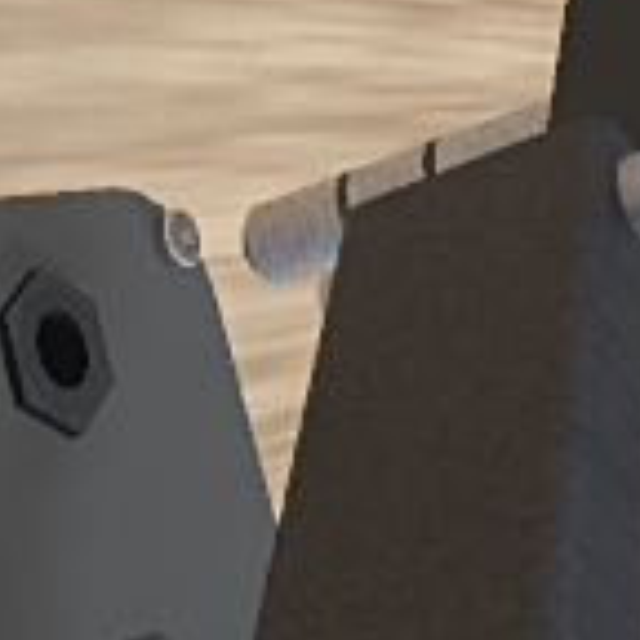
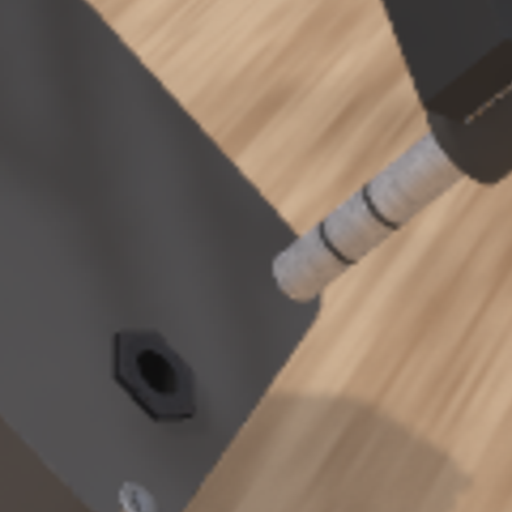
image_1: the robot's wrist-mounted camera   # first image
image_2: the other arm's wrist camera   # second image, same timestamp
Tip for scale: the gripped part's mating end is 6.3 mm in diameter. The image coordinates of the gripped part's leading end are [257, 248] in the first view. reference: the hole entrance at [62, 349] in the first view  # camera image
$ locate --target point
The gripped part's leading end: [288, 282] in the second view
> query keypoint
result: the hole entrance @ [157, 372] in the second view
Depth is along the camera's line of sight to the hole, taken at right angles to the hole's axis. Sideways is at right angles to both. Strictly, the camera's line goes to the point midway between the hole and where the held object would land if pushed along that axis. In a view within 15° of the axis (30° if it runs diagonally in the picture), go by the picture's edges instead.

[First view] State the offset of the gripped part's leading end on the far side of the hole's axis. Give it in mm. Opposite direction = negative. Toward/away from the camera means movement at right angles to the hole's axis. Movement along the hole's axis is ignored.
-2.5

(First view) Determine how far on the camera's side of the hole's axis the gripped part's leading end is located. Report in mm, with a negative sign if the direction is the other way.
2.5

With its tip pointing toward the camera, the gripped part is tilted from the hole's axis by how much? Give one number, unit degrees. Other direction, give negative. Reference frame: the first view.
0.9

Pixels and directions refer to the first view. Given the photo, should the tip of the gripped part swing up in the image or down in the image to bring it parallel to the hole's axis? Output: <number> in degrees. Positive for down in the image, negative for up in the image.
1.1
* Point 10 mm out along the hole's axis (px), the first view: [165, 309]
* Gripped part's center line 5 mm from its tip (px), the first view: [313, 228]
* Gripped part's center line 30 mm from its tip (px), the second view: [465, 139]
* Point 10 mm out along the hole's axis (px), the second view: [211, 330]
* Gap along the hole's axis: 20.8 mm
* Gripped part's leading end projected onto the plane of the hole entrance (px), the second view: [173, 371]
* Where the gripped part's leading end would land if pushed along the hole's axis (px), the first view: [36, 333]
